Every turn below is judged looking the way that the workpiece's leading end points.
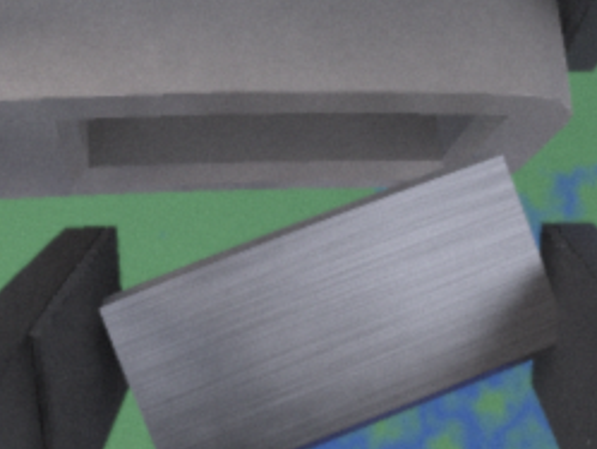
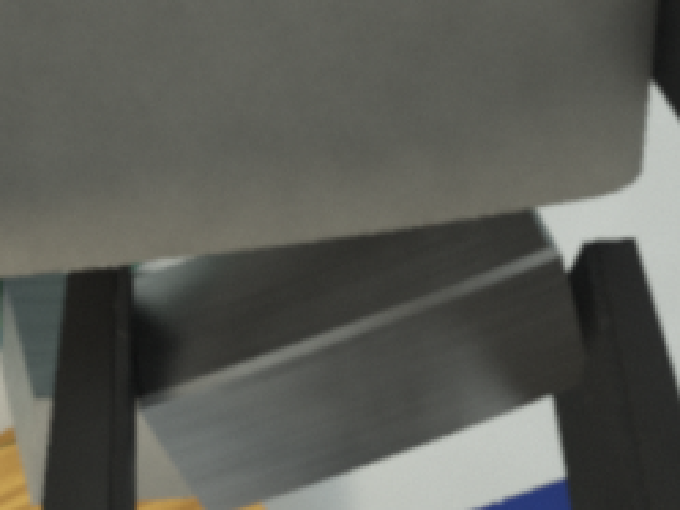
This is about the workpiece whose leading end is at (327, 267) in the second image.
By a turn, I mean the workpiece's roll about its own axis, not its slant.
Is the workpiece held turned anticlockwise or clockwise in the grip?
Clockwise

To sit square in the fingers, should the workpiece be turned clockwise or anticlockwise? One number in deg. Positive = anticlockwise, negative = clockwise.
7
